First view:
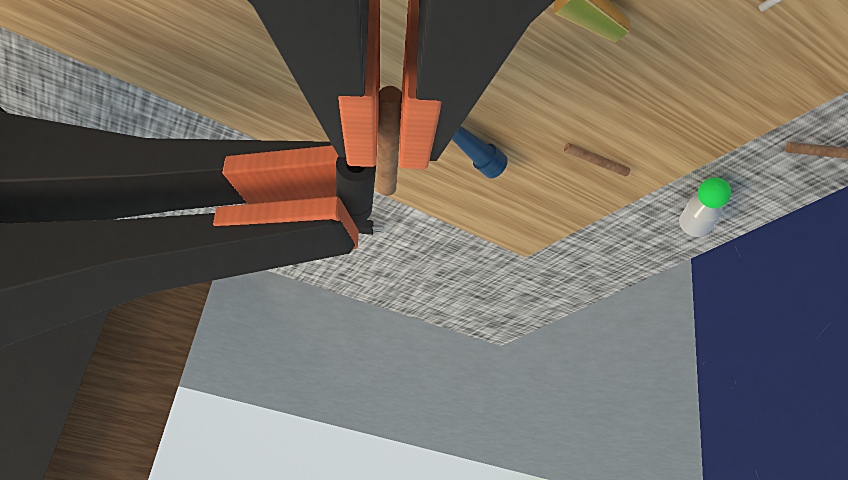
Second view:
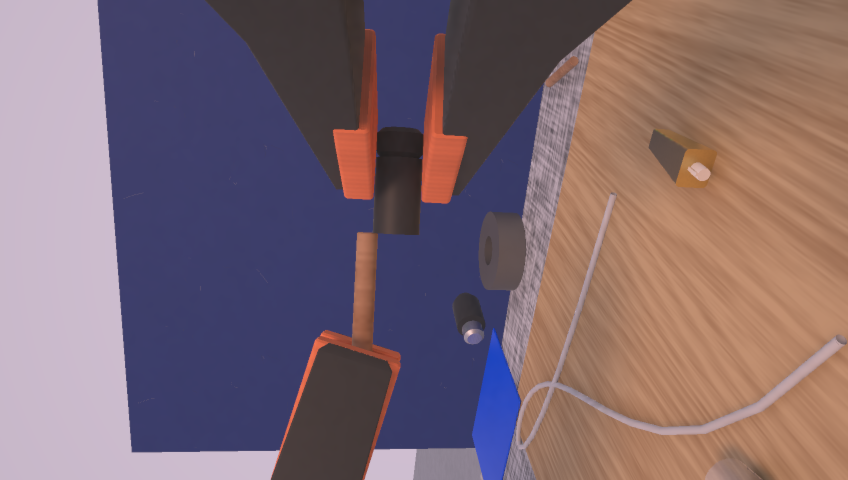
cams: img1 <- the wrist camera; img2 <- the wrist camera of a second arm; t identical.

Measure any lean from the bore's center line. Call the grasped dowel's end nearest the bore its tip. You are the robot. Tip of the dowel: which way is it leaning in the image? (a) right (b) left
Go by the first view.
a
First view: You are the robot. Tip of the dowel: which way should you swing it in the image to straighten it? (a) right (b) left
b
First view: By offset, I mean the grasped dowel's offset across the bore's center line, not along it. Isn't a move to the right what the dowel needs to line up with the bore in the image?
No
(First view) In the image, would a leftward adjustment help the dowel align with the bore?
Yes
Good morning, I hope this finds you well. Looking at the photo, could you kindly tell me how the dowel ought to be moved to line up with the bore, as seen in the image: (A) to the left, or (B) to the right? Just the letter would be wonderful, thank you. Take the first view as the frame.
A
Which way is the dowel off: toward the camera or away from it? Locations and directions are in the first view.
Toward the camera, 6.7 mm.
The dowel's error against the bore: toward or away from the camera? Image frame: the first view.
Toward
